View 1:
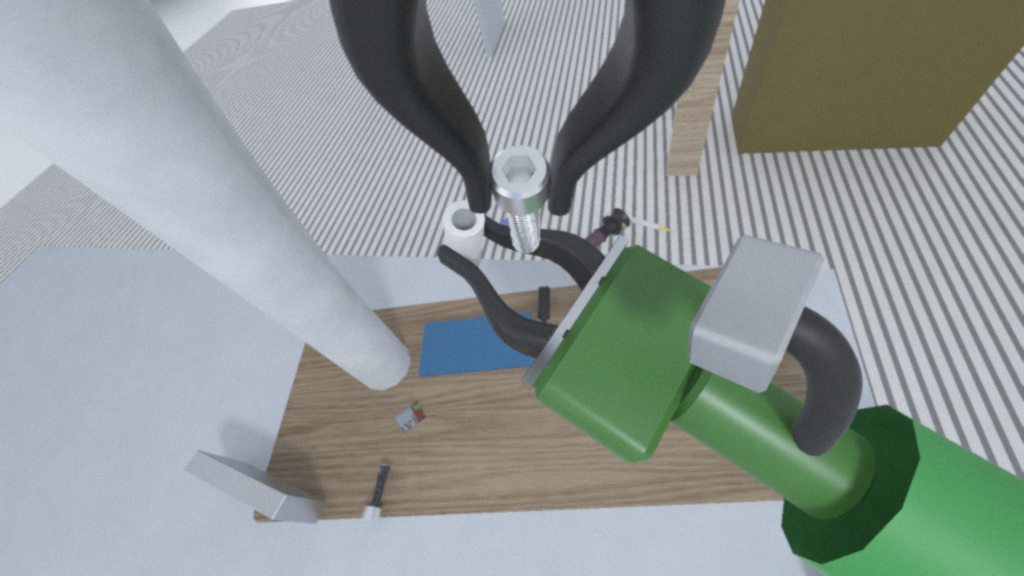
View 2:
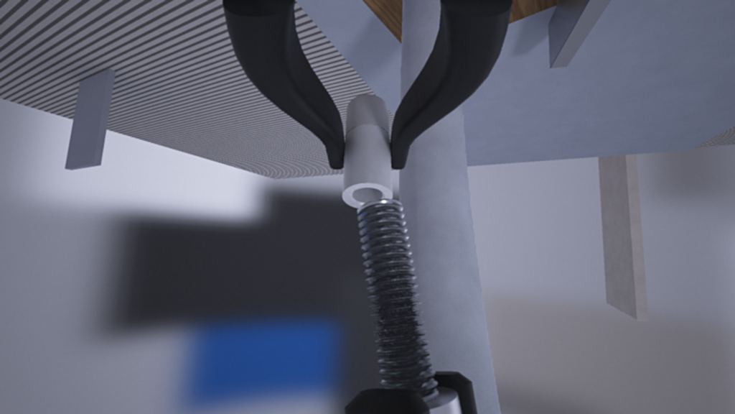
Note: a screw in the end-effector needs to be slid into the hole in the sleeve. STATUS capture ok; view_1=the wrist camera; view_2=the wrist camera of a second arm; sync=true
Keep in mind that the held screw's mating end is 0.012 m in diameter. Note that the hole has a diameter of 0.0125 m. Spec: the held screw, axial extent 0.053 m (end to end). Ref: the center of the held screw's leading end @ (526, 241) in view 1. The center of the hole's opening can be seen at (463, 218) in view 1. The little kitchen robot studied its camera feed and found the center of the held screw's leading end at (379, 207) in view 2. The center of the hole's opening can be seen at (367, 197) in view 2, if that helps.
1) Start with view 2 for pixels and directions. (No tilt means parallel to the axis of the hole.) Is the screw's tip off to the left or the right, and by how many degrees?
The left, 8°
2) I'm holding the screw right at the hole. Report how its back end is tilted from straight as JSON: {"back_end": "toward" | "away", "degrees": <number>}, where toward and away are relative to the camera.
{"back_end": "away", "degrees": 7}
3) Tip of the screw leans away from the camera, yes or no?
No
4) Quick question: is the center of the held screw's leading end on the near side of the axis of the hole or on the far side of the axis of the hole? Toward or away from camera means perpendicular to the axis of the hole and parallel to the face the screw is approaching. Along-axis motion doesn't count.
Near side
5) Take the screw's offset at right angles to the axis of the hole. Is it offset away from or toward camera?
Toward
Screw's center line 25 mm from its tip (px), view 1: (523, 213)
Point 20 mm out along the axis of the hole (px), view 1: (463, 196)
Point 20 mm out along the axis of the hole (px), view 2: (367, 243)
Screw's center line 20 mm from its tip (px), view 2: (392, 288)
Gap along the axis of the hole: 25 mm
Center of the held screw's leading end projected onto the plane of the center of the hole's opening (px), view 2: (377, 134)
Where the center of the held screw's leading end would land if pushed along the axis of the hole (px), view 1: (519, 263)
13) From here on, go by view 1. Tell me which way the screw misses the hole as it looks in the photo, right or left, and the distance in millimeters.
Right, 30 millimeters
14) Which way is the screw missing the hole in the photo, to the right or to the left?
It's missing it to the right.
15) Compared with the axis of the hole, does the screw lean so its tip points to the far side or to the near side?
Far side
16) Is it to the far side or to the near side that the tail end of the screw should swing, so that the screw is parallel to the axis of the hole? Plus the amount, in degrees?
3 degrees to the far side
